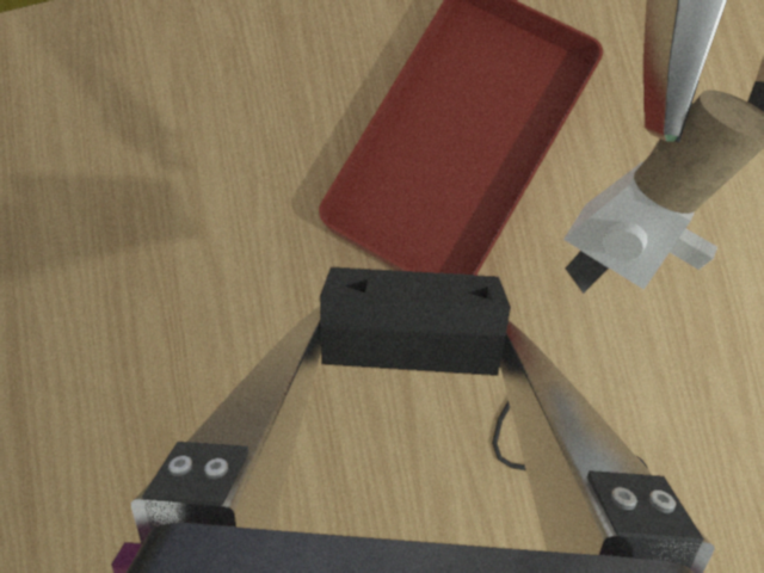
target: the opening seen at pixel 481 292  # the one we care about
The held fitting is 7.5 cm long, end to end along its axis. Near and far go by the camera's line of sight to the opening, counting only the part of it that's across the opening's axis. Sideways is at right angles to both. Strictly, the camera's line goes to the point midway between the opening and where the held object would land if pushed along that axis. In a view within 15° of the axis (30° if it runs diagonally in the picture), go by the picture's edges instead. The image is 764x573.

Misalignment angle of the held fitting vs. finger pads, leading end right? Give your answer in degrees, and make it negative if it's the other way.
-11
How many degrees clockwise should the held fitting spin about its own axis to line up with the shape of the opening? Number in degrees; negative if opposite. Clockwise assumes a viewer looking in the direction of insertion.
-29
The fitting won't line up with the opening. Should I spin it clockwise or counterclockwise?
Spin it 29° counterclockwise.
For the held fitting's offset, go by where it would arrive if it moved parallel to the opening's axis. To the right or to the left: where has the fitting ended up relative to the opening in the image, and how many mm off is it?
To the right, 34.9 mm
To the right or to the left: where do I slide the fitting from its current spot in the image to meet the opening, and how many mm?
To the left, 34.9 mm
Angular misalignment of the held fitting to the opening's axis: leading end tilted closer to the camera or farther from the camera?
Farther
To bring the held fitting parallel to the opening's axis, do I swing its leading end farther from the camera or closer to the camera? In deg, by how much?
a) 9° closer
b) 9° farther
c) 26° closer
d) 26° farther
c
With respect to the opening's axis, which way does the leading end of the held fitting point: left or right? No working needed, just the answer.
Left
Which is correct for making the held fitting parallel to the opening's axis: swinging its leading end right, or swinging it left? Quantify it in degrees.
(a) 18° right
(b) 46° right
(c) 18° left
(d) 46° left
a
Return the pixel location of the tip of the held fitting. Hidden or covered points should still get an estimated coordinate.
x=580, y=278
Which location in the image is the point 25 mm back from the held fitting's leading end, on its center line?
x=619, y=238
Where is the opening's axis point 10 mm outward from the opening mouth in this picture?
x=484, y=269
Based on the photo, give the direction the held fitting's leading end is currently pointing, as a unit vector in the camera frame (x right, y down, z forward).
[-0.17, 0.53, 0.83]
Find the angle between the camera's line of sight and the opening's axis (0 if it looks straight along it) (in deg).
63
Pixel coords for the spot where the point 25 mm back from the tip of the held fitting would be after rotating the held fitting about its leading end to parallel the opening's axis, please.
x=596, y=215
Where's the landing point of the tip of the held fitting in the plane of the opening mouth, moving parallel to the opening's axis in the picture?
x=574, y=301
